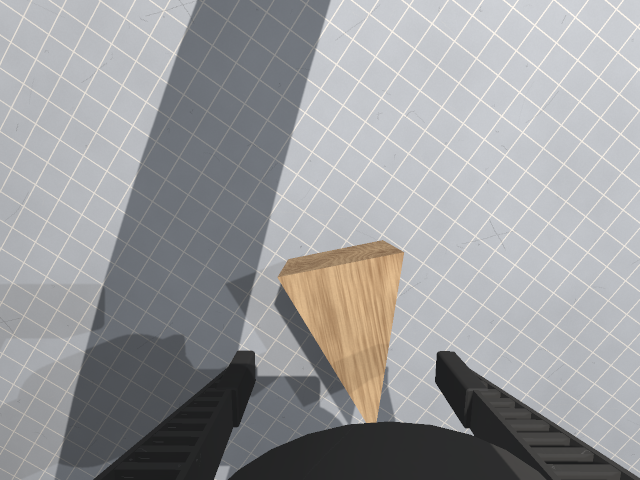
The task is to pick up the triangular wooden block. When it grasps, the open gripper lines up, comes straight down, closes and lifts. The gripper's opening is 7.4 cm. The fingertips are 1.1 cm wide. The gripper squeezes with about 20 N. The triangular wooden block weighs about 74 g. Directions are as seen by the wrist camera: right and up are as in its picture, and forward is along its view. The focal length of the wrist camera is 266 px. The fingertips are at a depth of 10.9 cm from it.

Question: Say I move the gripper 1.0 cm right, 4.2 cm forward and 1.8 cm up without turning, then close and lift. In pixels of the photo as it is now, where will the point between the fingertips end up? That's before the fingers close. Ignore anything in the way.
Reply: (356, 300)

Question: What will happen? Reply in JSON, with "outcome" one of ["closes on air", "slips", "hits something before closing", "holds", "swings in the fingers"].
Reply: {"outcome": "holds"}

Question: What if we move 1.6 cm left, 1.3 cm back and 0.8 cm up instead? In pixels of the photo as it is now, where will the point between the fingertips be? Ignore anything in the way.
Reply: (304, 360)

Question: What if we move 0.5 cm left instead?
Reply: (333, 366)

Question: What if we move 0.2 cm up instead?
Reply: (345, 362)

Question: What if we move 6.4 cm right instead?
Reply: (501, 366)

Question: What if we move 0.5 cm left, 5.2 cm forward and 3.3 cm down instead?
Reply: (329, 380)

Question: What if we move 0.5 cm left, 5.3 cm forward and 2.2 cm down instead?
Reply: (329, 361)

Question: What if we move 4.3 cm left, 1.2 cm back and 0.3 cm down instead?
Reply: (232, 390)

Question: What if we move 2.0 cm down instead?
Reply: (345, 414)
